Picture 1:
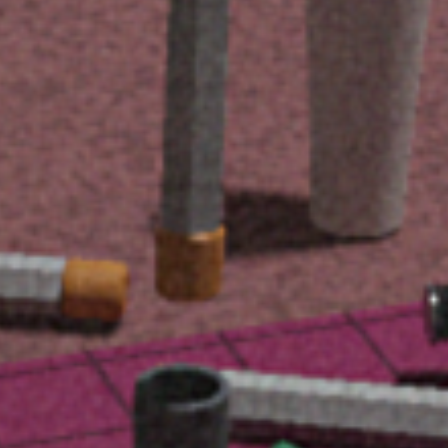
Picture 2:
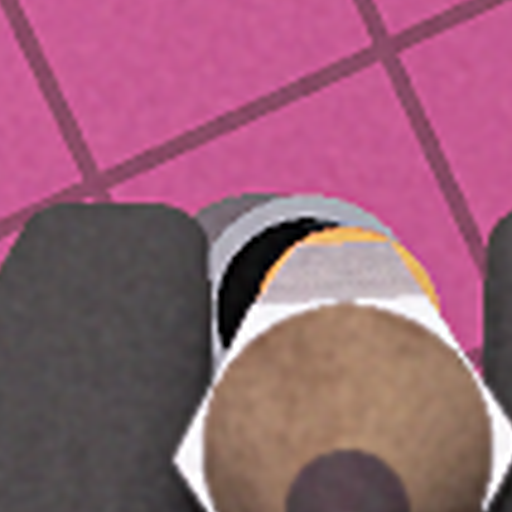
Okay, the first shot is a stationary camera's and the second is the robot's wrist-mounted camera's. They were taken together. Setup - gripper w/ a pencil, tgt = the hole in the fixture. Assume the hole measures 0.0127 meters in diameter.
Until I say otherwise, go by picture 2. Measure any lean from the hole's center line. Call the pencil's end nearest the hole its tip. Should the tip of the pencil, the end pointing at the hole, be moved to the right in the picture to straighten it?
No
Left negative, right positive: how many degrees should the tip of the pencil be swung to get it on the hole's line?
-7°
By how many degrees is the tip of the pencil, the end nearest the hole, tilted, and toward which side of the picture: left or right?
7° to the right
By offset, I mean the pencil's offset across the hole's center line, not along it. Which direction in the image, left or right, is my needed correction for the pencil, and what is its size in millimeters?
Left, 0.7 mm
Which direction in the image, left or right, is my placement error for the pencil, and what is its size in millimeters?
Right, 0.7 mm
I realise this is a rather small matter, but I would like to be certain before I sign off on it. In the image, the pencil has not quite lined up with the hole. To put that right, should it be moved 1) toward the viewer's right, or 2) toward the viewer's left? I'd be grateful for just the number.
2
